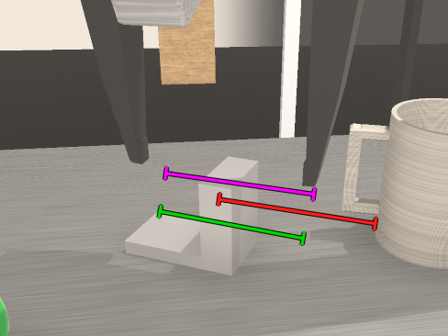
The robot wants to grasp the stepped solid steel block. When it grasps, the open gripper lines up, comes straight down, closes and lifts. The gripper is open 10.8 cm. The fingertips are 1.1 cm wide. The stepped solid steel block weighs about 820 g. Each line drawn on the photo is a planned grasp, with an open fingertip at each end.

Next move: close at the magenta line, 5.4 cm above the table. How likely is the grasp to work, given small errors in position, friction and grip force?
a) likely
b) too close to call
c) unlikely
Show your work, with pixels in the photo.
Open fingertips: (165, 173) and (313, 194)
Way in: clear.
The fingers overlap it by 1.2 cm from their tips.
Width at the pads: 2.3 cm
Once gripped, the pads press on it head-on.
Weight: about 820 g
Center of mass: (214, 221), 1.5 cm horizontally from the middle of where it's gripped
The pads can hold that.
Answer: a
